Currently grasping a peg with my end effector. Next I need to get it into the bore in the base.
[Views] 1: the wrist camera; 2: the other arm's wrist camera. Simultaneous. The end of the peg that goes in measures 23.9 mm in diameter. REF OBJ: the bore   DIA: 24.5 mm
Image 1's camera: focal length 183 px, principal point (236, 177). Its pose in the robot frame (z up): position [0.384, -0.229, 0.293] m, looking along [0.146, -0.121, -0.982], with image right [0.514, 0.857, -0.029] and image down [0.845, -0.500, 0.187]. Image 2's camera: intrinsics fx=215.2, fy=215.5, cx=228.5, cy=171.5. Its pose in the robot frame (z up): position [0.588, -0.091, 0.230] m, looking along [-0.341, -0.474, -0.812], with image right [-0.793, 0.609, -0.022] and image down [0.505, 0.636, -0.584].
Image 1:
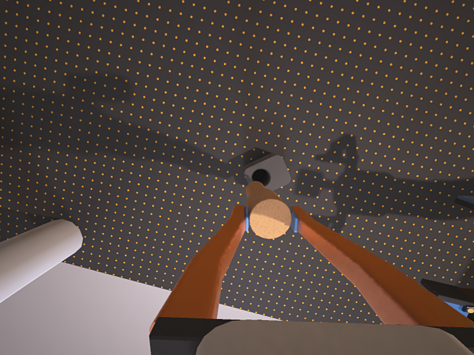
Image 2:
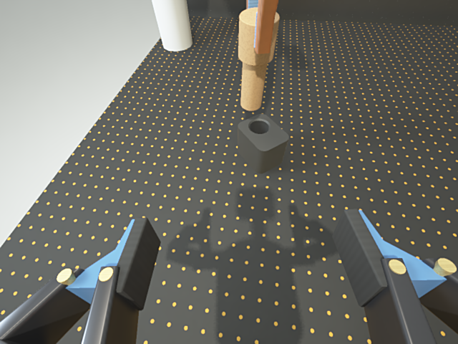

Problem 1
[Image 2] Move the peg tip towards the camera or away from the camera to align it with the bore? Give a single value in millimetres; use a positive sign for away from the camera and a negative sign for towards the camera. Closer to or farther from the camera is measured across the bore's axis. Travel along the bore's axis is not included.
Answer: -6.5
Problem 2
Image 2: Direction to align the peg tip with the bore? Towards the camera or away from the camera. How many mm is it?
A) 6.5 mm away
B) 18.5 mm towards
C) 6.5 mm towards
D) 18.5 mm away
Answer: C
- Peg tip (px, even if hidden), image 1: (255, 190)
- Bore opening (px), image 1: (260, 177)
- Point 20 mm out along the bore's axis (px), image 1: (262, 180)
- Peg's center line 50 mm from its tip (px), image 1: (261, 202)
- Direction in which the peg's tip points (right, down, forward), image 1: [-0.03, -0.18, 0.98]
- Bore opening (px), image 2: (259, 126)
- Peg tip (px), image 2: (250, 105)
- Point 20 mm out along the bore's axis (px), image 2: (261, 113)
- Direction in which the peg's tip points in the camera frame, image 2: [0.01, 0.53, 0.85]
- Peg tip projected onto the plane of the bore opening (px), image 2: (249, 121)
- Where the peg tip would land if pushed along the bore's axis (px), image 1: (253, 185)
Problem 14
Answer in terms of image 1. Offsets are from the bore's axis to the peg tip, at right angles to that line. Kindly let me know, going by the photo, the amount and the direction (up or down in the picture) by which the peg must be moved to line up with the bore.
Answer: Up, 10.8 mm
